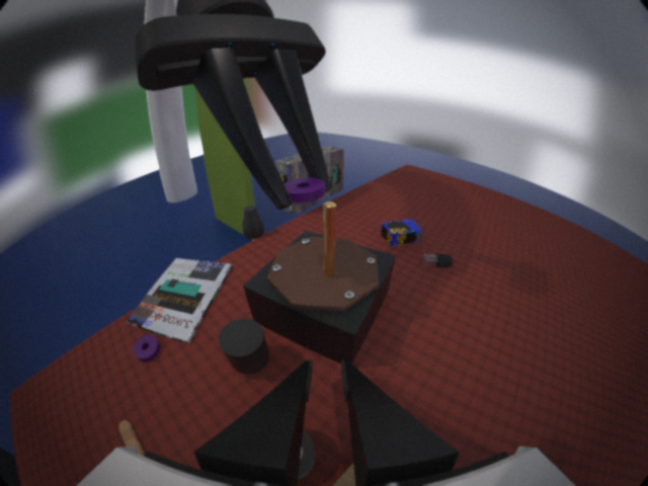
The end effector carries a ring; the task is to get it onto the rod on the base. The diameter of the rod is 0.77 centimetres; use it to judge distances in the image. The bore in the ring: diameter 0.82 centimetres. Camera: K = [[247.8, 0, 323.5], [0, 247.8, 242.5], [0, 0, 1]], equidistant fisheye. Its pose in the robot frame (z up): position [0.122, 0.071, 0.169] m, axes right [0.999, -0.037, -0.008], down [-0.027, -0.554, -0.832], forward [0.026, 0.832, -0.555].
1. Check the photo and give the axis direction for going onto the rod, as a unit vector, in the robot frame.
[0.00, 0.00, -1.00]

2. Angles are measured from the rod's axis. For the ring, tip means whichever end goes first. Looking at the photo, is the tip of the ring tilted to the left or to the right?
To the right.

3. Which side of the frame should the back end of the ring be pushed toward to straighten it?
Right

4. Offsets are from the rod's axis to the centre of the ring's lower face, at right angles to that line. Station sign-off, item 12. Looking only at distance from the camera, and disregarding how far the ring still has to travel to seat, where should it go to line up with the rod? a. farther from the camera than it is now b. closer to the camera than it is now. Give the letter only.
b

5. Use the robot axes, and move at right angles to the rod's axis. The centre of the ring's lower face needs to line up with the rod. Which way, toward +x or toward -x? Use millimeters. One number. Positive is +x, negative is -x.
15

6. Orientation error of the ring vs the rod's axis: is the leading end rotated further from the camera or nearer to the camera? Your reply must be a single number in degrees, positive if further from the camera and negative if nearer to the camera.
0

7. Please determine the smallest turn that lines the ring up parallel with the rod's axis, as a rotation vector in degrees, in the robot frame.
[0, 3, 0]
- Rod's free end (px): (329,203)
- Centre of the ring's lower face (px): (304,194)
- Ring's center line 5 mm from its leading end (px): (303,186)
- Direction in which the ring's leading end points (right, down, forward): [0.06, 0.82, 0.56]
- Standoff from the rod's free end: 5 mm
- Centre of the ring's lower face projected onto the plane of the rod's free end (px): (304,202)
